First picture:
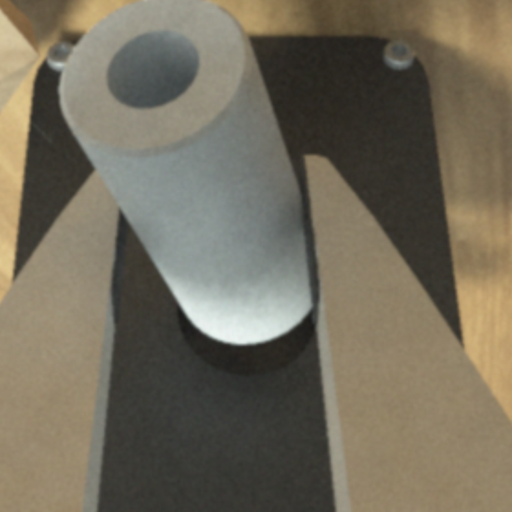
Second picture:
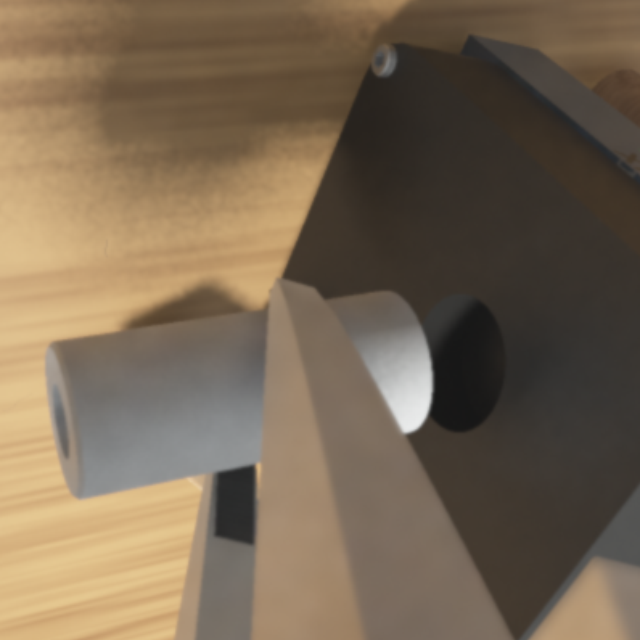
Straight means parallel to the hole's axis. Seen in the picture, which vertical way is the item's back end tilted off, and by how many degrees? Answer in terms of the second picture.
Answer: Down, 10°
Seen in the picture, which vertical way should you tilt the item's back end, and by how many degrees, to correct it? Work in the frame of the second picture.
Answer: Up, 10°
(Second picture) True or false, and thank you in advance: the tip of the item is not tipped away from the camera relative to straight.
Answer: True
